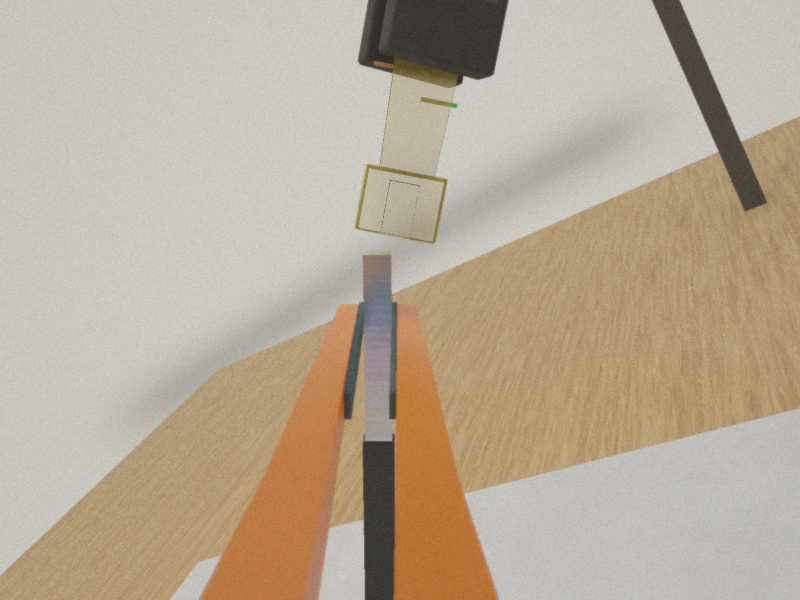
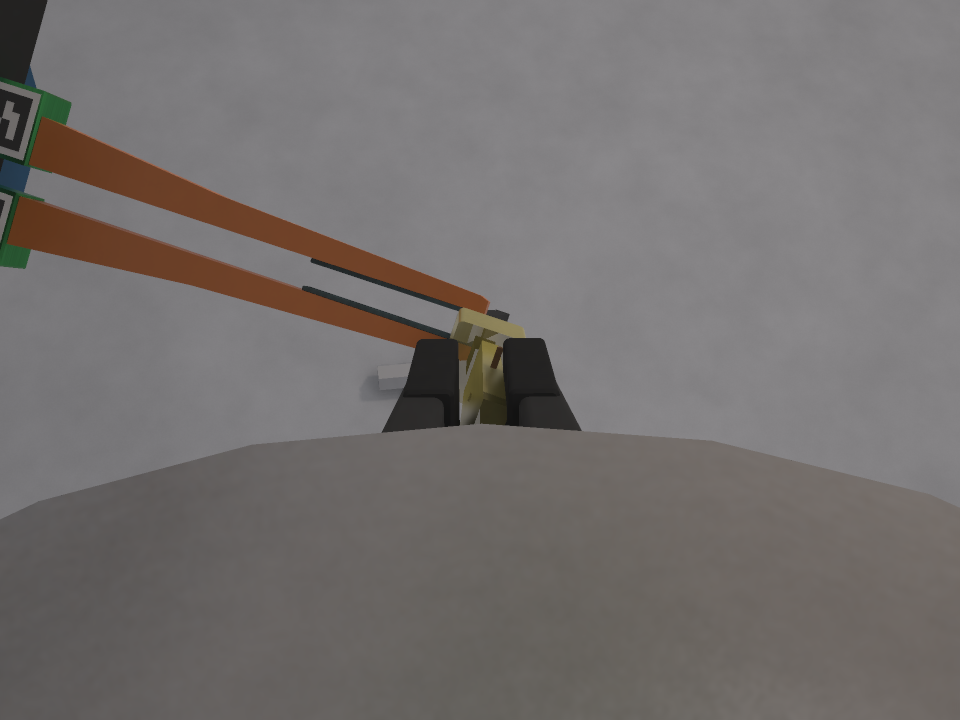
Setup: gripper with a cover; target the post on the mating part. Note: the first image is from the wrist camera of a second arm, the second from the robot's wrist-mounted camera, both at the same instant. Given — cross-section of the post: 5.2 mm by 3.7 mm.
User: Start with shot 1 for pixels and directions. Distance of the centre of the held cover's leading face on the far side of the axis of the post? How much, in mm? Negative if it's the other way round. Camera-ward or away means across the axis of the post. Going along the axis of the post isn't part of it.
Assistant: 5.1
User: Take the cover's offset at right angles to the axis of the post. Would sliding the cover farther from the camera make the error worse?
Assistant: Yes
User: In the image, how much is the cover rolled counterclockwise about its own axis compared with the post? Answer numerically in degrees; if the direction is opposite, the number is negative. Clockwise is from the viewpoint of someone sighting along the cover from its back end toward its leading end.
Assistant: -1
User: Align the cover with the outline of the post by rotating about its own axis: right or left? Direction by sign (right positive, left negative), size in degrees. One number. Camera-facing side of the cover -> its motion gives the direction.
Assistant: 1
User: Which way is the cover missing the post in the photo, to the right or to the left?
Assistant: It's missing it to the right.
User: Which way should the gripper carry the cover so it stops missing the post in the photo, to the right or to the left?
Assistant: It should carry it to the left.
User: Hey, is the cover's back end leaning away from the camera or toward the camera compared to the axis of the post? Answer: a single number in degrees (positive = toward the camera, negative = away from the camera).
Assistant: -8
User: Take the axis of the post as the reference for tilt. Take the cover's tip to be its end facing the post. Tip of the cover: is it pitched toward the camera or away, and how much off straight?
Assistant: Toward, 8°
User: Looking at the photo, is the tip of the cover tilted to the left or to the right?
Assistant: To the left.
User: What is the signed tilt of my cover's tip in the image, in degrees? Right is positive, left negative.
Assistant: -11°
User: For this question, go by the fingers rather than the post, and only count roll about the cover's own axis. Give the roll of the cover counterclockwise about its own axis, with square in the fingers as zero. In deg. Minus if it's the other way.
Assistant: -19
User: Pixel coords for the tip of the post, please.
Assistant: (377, 252)
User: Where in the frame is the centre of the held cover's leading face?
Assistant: (395, 235)
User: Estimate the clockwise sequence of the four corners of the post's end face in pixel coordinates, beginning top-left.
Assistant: (363, 250), (391, 250), (391, 254), (362, 254)
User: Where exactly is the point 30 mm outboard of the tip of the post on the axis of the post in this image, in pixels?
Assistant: (376, 81)
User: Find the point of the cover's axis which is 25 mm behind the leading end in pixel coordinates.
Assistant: (420, 102)
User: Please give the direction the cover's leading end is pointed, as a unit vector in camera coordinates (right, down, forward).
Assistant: [-0.18, 0.98, 0.12]
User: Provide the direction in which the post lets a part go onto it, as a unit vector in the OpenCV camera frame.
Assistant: [0.00, 0.97, 0.26]
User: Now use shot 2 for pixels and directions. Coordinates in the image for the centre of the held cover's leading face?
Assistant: (480, 351)
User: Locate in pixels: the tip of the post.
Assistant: (462, 328)
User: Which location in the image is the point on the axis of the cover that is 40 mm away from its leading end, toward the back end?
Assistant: (481, 420)
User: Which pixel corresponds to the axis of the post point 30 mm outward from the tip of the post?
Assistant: (445, 331)
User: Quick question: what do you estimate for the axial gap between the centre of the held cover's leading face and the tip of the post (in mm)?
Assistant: 2.3 mm
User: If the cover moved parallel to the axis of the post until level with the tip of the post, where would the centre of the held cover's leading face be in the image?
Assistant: (481, 351)
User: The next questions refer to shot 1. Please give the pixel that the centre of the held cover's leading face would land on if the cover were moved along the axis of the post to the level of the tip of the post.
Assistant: (395, 247)
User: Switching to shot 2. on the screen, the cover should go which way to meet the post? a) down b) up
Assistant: b
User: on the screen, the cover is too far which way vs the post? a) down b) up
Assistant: a
